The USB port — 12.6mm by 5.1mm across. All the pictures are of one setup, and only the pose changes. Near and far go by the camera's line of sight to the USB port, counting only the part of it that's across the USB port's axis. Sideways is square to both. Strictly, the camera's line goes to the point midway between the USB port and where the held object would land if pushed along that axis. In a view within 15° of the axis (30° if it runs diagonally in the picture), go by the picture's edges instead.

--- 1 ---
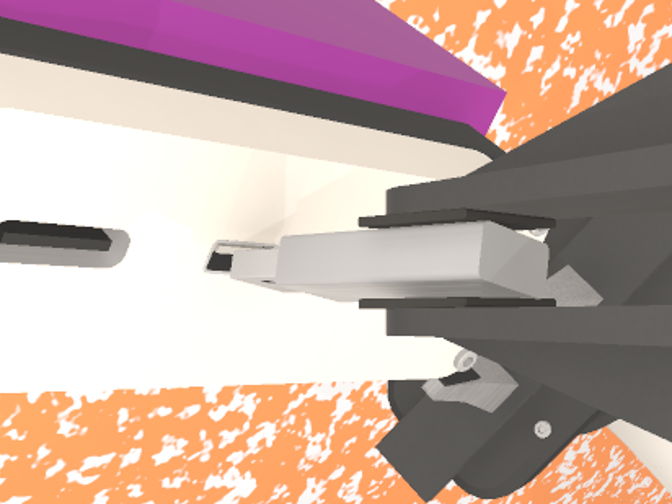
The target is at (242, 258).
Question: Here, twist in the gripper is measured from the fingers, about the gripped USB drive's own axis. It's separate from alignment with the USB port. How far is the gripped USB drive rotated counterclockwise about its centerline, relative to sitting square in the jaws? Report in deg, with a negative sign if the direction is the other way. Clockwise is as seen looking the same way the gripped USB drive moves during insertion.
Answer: -10.4
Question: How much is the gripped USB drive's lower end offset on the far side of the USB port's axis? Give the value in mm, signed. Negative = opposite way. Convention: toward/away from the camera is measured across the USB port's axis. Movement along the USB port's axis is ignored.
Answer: 1.4

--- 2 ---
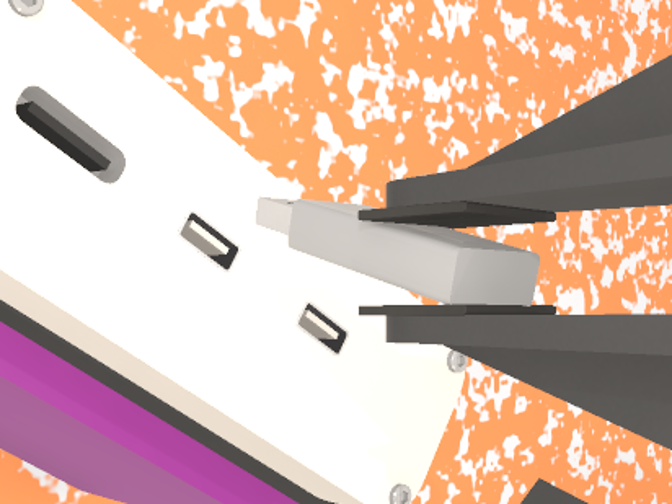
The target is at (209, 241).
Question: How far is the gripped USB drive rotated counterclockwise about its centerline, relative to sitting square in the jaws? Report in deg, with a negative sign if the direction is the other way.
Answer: -0.8
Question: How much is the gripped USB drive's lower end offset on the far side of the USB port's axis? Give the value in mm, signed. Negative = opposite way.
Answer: -5.5

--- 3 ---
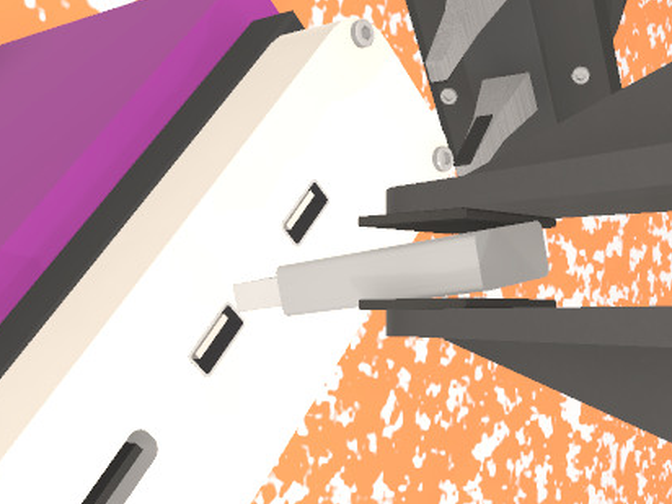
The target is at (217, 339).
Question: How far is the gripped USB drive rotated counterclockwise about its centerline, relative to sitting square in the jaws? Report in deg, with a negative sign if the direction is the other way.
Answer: 9.4
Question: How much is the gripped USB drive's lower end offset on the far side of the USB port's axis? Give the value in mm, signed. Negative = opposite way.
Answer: -8.0

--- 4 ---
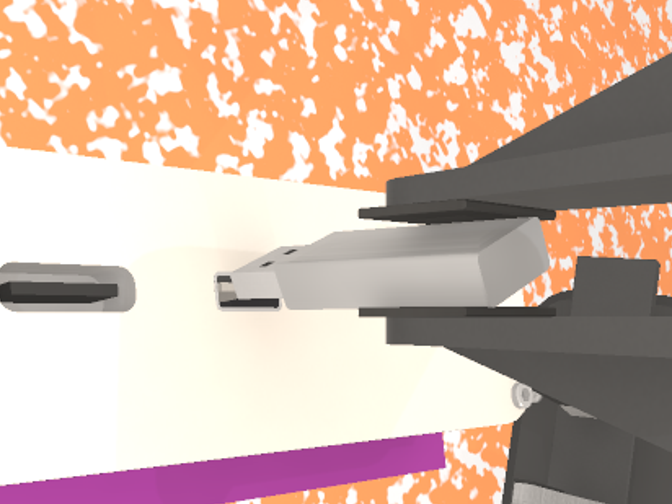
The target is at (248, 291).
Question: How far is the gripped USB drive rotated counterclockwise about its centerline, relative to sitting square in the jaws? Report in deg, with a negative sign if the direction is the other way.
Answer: 23.5
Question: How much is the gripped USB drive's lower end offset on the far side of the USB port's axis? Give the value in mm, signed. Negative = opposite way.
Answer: 1.9

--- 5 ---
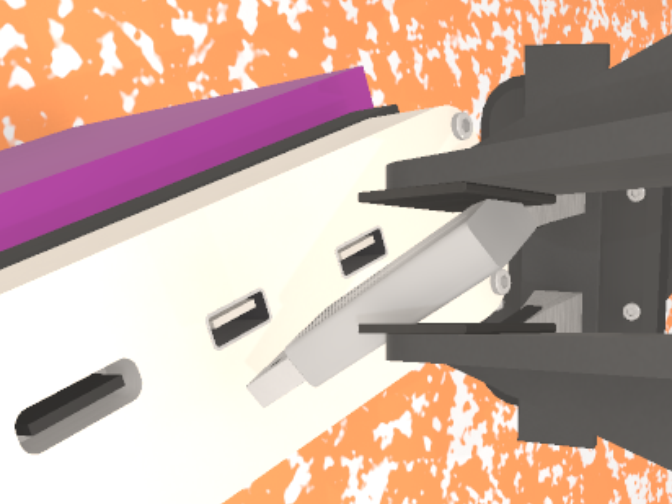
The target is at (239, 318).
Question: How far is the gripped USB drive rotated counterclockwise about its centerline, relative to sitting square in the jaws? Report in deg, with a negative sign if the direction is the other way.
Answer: 30.2

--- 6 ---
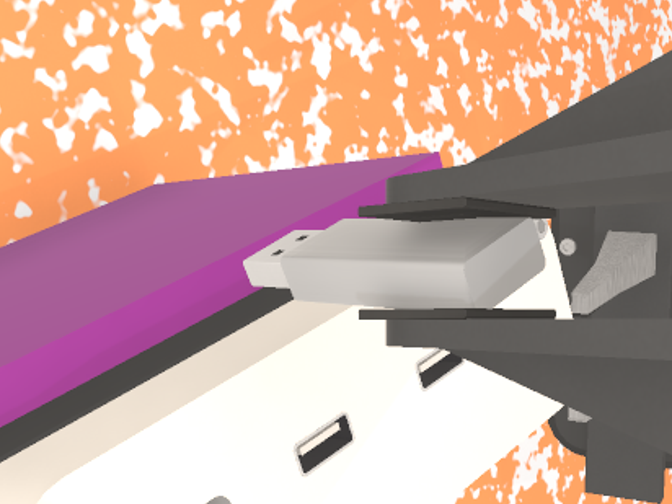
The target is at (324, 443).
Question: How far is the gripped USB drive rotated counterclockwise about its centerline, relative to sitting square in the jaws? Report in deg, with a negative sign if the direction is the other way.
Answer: 28.2
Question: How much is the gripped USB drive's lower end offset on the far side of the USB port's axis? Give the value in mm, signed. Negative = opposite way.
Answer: -14.3

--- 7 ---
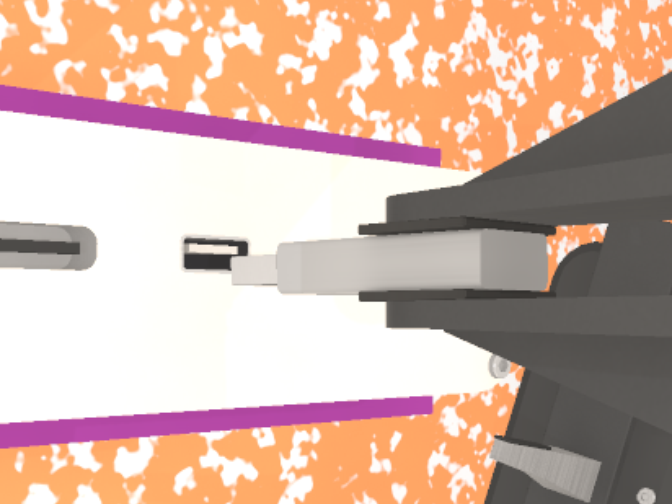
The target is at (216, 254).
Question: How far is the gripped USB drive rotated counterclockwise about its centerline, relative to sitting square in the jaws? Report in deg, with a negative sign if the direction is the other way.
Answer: 0.0
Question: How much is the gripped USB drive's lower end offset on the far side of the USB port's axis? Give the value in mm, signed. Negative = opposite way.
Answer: 1.4

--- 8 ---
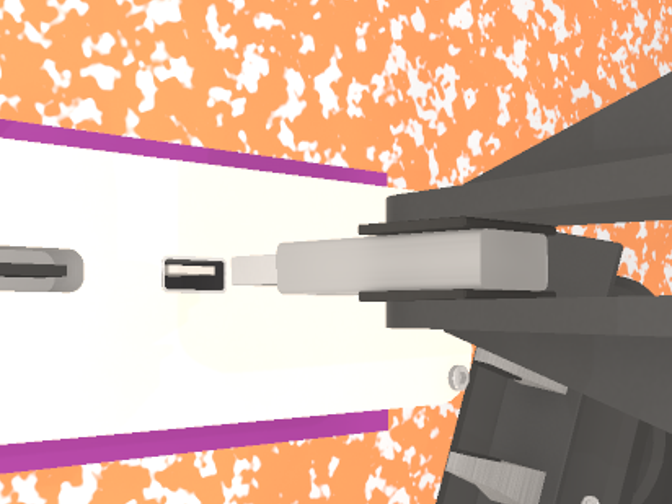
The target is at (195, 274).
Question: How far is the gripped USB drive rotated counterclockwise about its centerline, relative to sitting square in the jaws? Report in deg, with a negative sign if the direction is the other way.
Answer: 0.0
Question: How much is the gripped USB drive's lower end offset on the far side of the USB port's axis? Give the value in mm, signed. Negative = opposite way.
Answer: 0.0
